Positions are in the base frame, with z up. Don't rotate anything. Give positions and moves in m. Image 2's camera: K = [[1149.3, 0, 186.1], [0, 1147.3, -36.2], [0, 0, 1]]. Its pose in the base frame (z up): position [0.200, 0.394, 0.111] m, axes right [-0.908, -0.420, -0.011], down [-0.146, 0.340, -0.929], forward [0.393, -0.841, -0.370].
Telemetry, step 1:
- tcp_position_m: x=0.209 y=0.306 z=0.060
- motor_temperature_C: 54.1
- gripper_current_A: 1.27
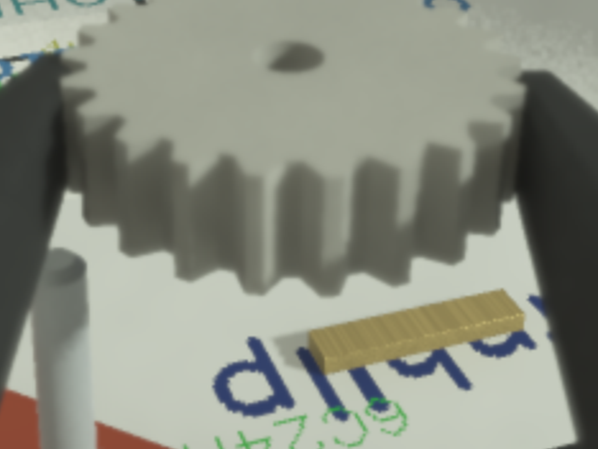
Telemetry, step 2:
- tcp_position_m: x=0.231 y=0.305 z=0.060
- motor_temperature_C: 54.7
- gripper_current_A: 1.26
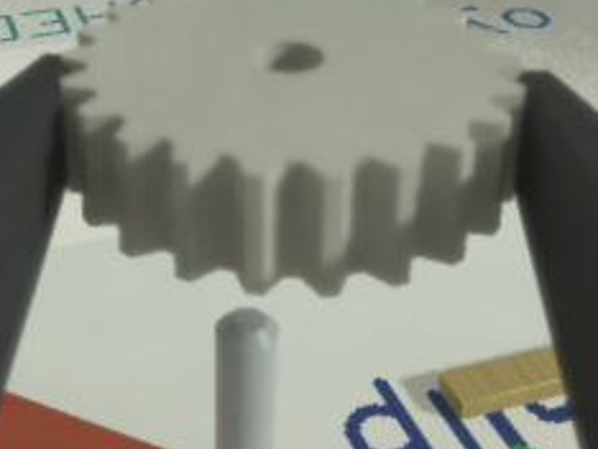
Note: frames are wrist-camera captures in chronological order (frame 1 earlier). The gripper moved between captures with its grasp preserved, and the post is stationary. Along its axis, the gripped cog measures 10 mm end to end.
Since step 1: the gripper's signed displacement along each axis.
x=0.022 y=-0.001 z=0.000
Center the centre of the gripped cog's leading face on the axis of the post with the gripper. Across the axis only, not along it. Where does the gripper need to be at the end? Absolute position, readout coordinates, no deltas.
x=0.233 y=0.309 z=0.060
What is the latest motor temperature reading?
54.7 C
